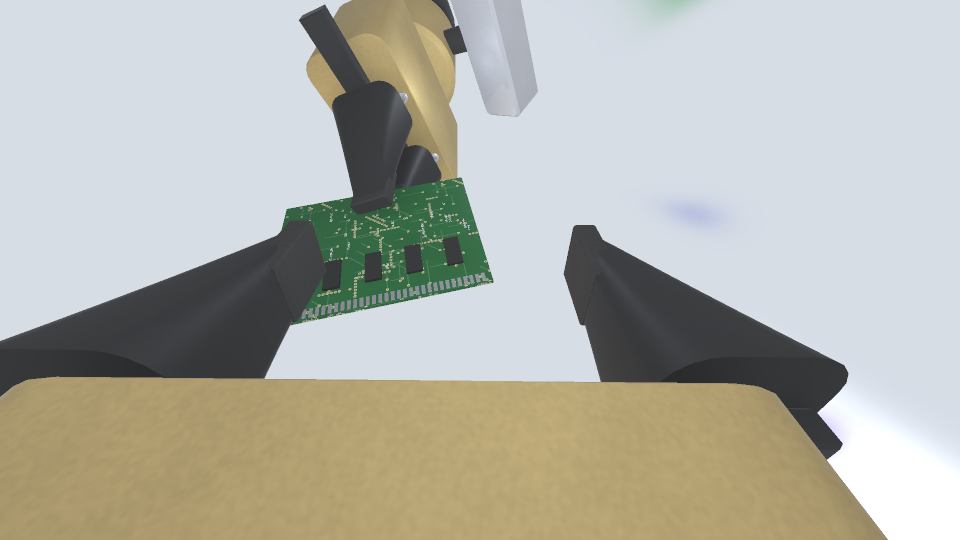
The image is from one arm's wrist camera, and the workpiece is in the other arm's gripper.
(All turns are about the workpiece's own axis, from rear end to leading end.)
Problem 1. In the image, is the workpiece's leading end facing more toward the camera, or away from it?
toward
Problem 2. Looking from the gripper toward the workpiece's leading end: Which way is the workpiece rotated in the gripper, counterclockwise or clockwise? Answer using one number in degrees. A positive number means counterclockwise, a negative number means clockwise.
16
